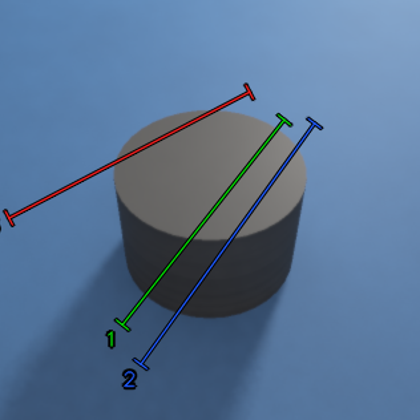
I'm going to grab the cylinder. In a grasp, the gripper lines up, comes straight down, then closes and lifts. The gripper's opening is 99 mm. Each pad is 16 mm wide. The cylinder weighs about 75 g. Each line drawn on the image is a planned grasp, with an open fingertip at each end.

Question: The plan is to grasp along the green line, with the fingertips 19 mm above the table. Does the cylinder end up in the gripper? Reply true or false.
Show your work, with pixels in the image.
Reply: Open fingertips: [122, 324] and [284, 119]
Way in: clear.
The fingers overlap it by 16 mm from their tips.
Width at the pads: 54 mm
Once gripped, the pads press on it head-on.
Weight: about 75 g
Center of mass: [209, 209], 2 mm horizontally from the middle of where it's gripped
The pads can hold that.
Answer: true
